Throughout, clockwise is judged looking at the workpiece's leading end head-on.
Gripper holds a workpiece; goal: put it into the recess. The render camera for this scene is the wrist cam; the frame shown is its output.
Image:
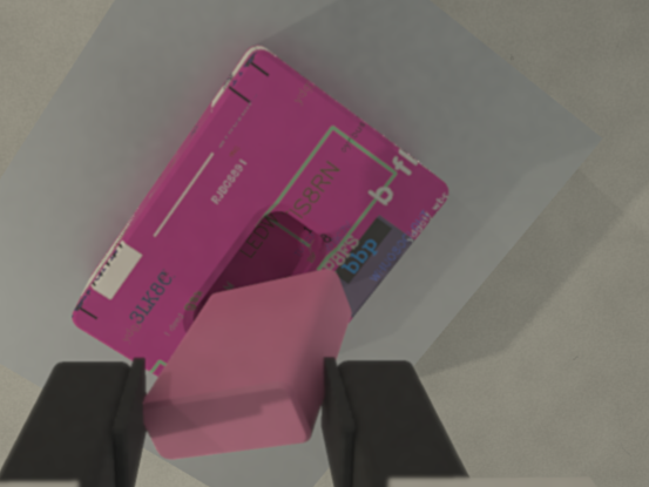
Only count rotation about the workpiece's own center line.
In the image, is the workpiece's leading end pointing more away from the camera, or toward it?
away
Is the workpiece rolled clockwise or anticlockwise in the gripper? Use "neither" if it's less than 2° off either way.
clockwise
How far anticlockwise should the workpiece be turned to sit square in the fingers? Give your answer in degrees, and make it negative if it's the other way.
+23
